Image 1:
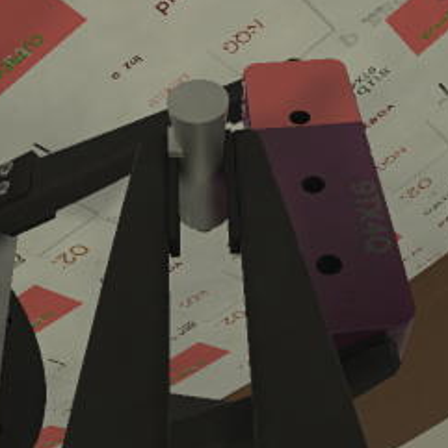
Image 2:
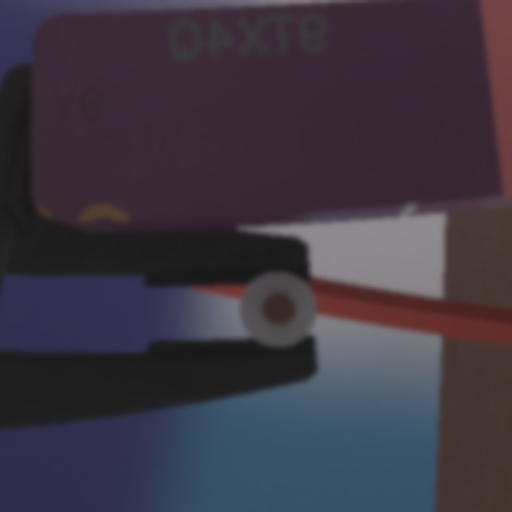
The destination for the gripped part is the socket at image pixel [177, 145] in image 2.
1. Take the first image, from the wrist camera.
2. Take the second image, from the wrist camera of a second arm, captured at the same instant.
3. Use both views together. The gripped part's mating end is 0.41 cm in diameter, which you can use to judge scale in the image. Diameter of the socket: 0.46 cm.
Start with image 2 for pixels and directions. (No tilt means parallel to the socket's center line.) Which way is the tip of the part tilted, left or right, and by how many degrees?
Right, 4.4 degrees

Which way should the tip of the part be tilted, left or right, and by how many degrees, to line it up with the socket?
Left, 4.4 degrees

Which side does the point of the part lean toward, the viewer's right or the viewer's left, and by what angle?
The viewer's right, 4.4°

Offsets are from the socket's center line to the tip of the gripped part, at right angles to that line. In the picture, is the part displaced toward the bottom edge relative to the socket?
Yes

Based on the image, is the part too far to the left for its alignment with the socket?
No
